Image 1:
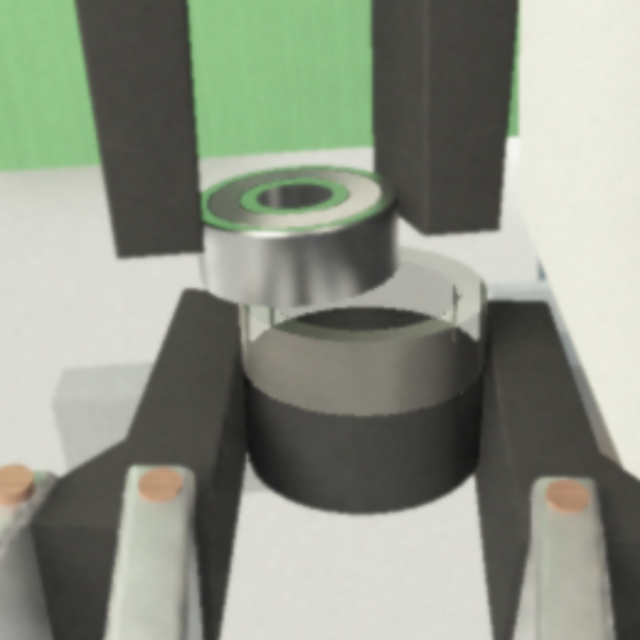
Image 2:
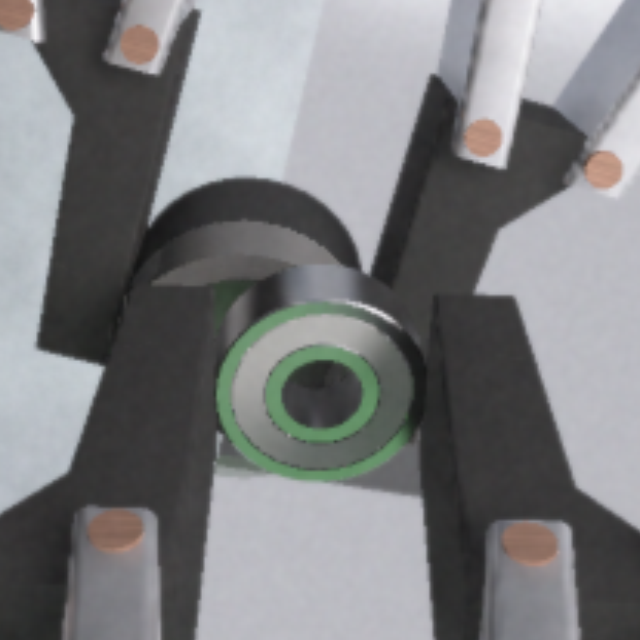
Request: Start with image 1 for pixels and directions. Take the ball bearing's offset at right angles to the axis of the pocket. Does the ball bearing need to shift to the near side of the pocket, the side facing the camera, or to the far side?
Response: far
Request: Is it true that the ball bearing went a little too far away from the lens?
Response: No
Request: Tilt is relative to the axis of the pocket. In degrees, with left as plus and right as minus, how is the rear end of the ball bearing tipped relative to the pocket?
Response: +3°
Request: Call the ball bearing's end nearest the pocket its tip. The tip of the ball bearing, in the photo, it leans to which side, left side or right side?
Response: right
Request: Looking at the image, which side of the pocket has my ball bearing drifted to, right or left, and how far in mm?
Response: Left, 8 mm
